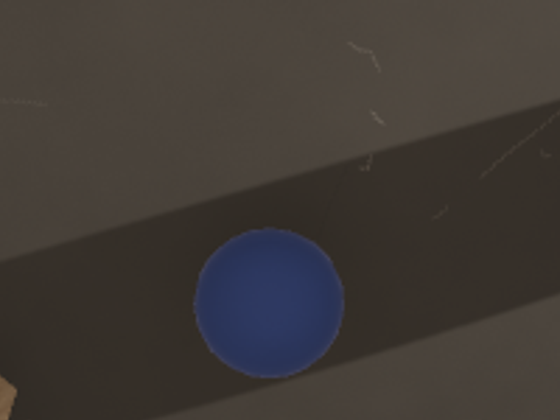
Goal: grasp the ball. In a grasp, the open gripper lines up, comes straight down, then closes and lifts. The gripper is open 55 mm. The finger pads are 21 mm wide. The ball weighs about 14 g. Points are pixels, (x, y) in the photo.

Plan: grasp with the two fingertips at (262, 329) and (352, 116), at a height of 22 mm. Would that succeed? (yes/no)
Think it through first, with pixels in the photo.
Way in: a finger hits the ball at (264, 358).
Answer: no
